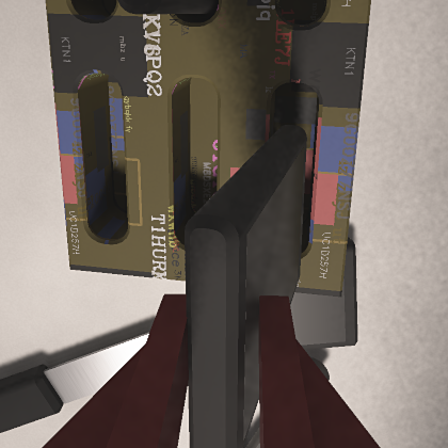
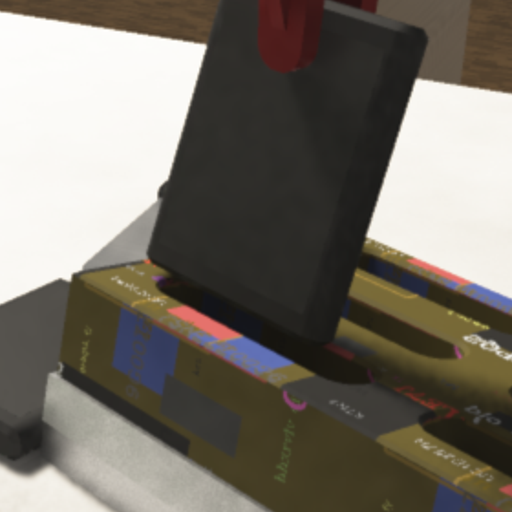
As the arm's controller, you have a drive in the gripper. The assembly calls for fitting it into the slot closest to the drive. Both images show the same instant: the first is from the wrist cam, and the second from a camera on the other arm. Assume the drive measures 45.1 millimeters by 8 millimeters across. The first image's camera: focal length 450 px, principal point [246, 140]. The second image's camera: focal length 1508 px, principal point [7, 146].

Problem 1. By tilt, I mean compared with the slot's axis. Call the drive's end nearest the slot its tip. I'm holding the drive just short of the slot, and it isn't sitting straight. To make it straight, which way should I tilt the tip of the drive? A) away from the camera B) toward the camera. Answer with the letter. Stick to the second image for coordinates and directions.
A

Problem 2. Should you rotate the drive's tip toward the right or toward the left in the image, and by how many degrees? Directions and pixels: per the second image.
Toward the right, 6°

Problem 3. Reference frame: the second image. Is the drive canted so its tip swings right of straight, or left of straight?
Left

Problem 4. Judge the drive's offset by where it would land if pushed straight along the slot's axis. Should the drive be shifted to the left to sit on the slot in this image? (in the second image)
No

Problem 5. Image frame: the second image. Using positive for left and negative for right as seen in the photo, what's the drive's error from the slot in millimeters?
+6.3 mm

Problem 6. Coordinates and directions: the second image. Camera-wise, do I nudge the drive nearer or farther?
nearer
